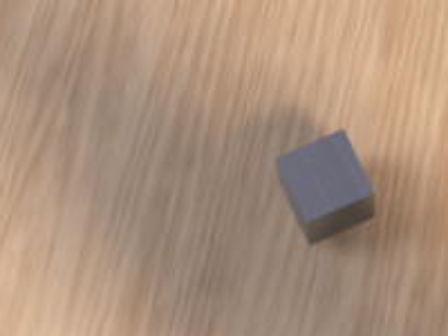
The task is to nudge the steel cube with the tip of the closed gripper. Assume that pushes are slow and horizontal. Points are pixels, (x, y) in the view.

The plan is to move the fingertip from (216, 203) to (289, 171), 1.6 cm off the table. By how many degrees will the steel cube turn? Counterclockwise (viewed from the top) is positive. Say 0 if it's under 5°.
-26
